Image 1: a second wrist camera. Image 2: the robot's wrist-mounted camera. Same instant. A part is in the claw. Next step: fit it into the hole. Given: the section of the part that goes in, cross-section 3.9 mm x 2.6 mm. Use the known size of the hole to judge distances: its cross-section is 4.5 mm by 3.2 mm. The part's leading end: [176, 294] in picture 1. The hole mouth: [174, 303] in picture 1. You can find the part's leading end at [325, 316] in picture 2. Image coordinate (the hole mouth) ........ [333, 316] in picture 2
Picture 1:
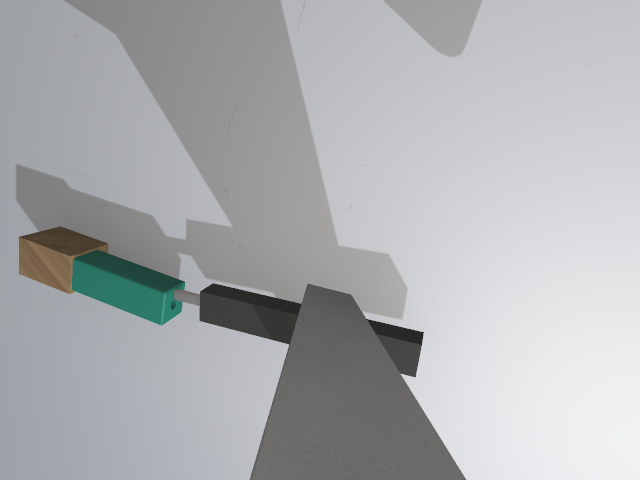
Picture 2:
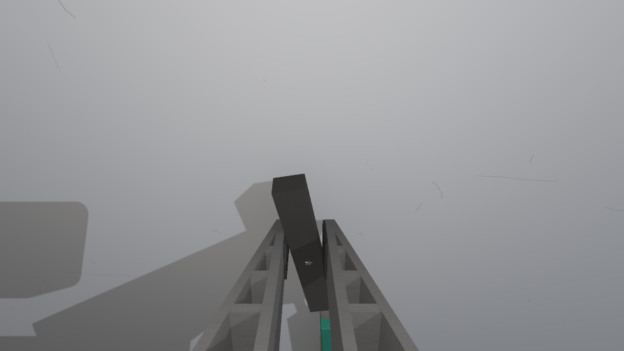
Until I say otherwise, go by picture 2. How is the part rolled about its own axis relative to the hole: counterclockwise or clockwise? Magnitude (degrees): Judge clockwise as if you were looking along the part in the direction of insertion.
Can't tell exactly from this view: somewhere between 24.0 degrees clockwise and 6.0 degrees counterclockwise. A closer look or another angle would help.

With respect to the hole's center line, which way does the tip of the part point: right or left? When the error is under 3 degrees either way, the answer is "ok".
right

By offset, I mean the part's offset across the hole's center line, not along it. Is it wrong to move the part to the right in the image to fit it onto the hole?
No

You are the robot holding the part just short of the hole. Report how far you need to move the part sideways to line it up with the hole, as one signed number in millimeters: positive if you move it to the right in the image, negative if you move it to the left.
+3.7 mm

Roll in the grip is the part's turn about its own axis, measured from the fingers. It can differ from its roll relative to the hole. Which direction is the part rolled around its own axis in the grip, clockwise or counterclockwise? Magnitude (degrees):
Can't tell exactly from this view: probably between 26.0 degrees clockwise and 4.0 degrees counterclockwise. A closer look or another angle would help.

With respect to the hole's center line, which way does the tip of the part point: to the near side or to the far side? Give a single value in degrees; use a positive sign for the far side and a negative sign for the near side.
+0.9
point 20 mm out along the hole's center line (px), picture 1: [225, 323]
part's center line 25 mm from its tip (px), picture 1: [242, 310]
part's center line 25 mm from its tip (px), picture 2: [316, 285]
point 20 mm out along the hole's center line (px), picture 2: [333, 291]
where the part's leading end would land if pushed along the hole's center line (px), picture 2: [325, 316]
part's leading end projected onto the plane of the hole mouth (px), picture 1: [175, 293]

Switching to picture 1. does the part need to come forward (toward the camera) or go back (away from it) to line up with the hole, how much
back, 2.2 mm

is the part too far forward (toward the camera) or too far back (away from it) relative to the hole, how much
too far forward, 2.2 mm
